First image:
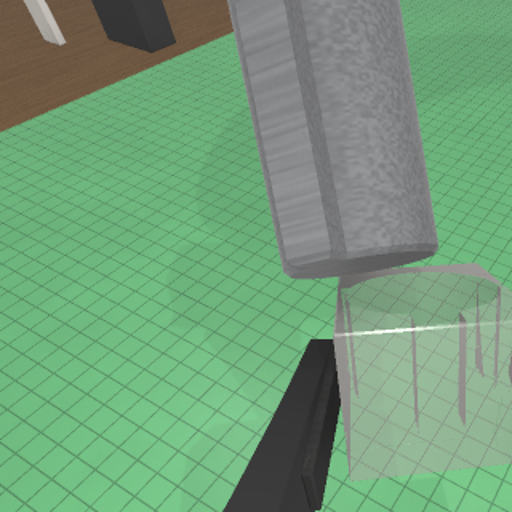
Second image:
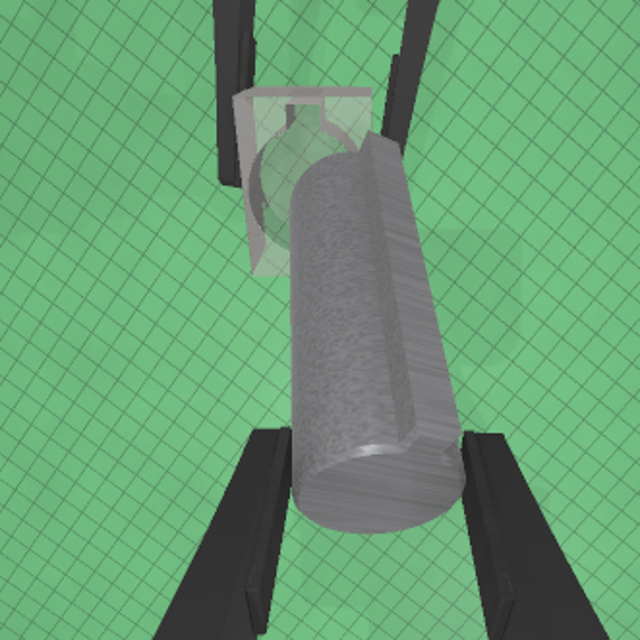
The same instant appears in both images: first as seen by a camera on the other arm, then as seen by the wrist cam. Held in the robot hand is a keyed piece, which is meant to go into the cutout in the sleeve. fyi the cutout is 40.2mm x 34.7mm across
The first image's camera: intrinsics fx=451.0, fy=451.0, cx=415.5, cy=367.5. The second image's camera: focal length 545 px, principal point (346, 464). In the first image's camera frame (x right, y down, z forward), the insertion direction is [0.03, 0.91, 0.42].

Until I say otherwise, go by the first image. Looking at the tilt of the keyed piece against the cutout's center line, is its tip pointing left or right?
right
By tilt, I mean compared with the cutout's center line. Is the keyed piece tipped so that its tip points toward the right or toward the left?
Its tip points toward the right.
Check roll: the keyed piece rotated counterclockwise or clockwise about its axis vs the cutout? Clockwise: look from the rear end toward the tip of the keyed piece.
clockwise
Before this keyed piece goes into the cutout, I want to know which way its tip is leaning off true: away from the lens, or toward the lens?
Toward the lens
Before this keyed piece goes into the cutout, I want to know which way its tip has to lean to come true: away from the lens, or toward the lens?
Away from the lens
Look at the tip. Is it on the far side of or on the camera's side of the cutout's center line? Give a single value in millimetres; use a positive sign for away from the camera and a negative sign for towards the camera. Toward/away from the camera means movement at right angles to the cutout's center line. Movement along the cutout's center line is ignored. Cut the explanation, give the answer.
1.3
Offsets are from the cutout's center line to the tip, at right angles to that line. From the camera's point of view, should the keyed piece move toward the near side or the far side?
Toward the near side.
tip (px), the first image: (363, 266)
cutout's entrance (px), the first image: (422, 290)
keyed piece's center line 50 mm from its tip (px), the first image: (318, 22)
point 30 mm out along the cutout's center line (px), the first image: (418, 140)
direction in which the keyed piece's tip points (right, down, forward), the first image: [0.17, 0.98, 0.13]
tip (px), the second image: (348, 209)
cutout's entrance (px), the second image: (306, 195)
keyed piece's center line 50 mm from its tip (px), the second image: (361, 329)
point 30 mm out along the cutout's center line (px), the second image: (295, 224)
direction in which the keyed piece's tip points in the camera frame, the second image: [-0.06, -0.84, 0.54]
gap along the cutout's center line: 5.7 mm
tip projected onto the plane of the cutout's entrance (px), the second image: (348, 204)
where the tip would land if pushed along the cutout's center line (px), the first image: (365, 291)
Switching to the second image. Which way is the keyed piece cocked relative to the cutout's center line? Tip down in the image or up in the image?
up
